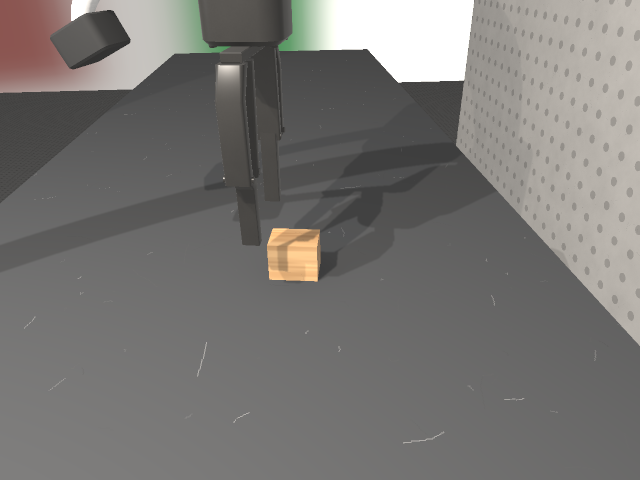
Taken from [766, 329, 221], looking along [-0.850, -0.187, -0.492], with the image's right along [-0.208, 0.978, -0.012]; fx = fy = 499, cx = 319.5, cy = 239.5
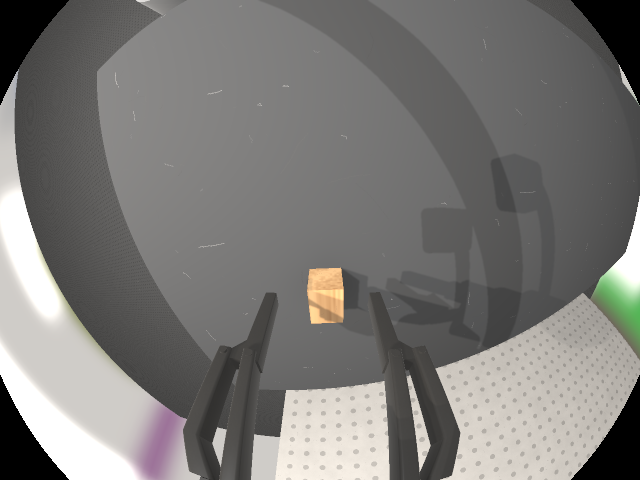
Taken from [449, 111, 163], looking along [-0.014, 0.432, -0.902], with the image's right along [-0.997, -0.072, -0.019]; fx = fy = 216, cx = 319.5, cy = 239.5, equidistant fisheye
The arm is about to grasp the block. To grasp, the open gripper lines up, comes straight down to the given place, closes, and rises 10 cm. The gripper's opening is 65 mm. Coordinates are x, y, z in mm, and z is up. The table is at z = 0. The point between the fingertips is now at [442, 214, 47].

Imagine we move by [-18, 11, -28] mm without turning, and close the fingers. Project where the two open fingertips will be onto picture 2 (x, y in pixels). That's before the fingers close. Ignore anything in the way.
[304, 289] and [380, 287]

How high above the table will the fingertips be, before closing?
19 mm

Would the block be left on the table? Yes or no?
No
